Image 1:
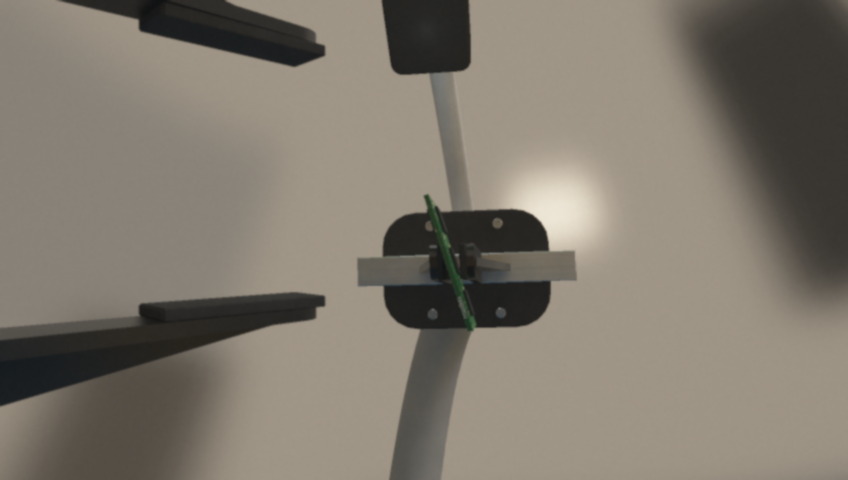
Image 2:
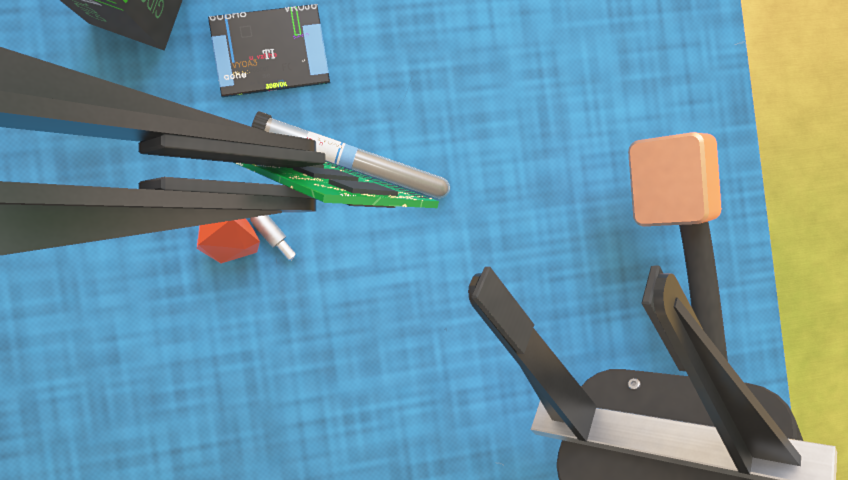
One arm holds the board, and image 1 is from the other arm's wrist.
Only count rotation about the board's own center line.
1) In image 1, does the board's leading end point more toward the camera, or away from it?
Toward

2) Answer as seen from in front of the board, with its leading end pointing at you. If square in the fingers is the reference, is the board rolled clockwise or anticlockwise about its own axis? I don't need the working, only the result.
Anticlockwise

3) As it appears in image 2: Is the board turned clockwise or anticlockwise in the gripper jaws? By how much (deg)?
16.5° clockwise

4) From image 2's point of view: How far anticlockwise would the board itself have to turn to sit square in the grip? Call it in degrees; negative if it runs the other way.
16.5

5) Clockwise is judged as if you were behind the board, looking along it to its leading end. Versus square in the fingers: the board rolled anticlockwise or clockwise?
Clockwise

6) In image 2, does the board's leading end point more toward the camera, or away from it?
Away
